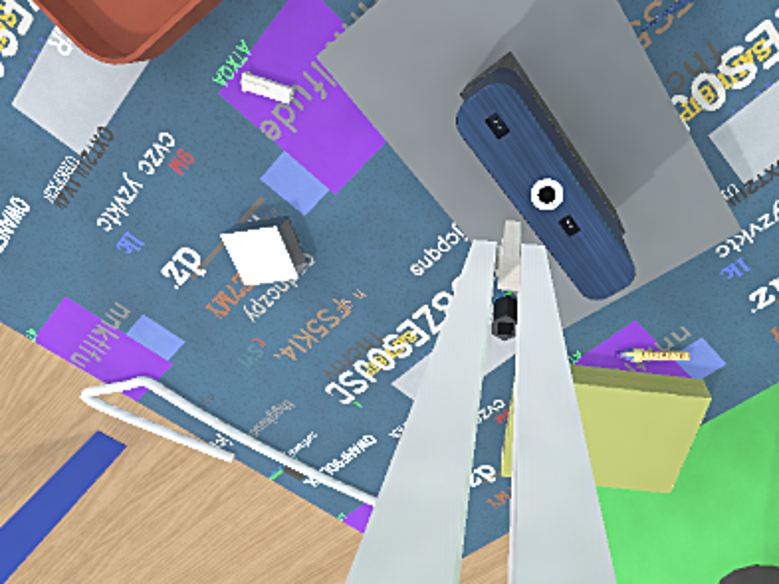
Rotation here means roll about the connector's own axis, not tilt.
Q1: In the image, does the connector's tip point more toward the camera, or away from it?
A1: Away
